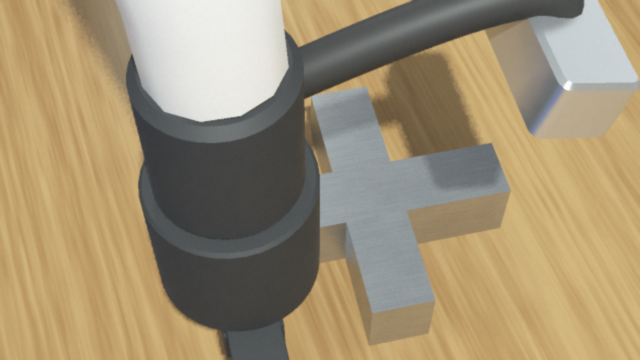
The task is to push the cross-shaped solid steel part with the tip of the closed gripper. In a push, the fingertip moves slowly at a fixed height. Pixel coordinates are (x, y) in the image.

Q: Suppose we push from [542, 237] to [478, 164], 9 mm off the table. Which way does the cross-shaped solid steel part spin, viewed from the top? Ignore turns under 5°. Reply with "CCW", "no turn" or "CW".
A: CCW
